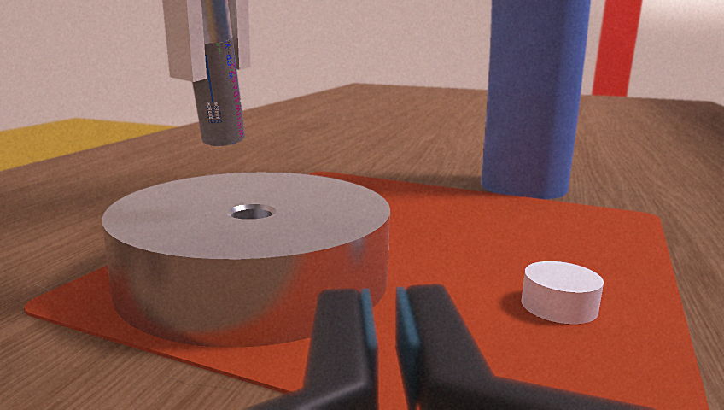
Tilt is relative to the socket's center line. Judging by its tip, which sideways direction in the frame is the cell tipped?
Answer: Right
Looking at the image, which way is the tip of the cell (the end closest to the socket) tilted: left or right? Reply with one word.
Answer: right
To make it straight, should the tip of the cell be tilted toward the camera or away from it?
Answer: The tip should be tilted 11° toward the camera.
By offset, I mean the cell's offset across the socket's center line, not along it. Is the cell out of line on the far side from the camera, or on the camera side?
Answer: On the camera side, 3 mm.
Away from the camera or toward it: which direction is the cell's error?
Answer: Toward the camera.
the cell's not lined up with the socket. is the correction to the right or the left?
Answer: to the right
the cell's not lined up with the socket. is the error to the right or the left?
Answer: to the left
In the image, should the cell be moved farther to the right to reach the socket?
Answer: Yes
